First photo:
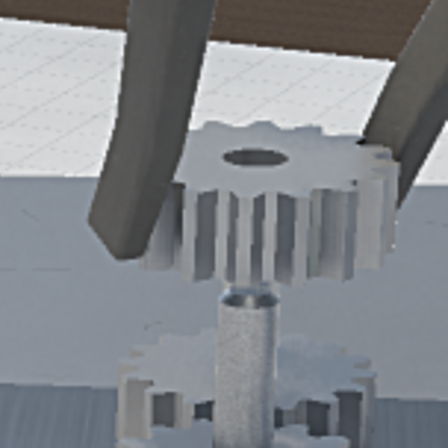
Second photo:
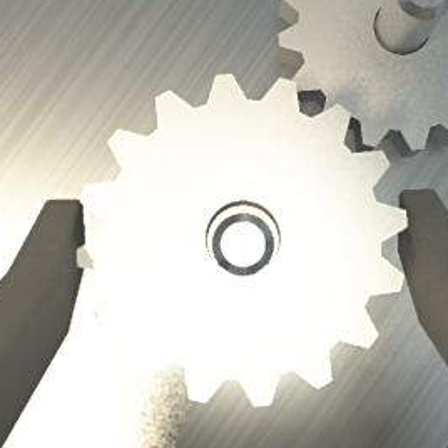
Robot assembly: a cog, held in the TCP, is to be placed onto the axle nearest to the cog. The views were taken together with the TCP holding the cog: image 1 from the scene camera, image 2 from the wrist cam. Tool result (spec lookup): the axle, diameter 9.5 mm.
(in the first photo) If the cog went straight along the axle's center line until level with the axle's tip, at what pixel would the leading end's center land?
(249, 289)
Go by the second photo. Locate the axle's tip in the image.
(243, 244)
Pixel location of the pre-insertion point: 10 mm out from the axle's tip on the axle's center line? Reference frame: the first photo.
(252, 229)
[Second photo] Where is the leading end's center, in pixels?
(243, 241)
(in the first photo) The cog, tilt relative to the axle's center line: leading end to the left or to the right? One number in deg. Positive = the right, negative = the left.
0
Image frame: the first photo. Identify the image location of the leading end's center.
(251, 244)
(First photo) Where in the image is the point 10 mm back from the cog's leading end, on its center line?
(253, 183)
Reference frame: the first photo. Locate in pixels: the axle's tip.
(249, 290)
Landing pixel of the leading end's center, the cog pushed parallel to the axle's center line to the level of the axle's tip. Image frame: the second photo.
(243, 242)
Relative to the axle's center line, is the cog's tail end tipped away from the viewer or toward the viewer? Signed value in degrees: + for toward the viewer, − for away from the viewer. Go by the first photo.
0
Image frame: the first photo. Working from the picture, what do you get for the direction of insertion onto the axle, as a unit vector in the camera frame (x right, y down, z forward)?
[0.03, 0.93, 0.36]
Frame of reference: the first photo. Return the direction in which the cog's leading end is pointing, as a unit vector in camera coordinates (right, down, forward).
[0.03, 0.93, 0.36]
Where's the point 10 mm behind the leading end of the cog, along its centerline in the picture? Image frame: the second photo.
(243, 239)
